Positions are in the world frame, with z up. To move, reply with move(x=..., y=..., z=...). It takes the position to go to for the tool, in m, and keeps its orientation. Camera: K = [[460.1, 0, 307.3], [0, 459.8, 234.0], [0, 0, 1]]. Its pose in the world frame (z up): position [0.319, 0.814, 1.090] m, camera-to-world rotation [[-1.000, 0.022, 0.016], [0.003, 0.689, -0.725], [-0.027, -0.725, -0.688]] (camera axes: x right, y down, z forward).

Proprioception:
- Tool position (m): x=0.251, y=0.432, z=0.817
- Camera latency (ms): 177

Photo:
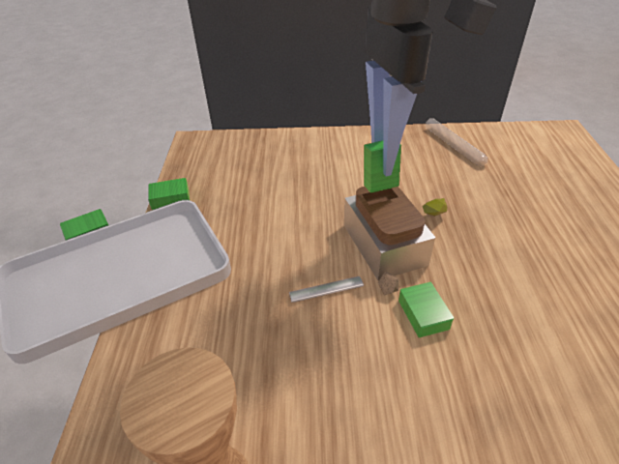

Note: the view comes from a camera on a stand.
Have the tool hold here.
move(x=0.251, y=0.432, z=0.817)
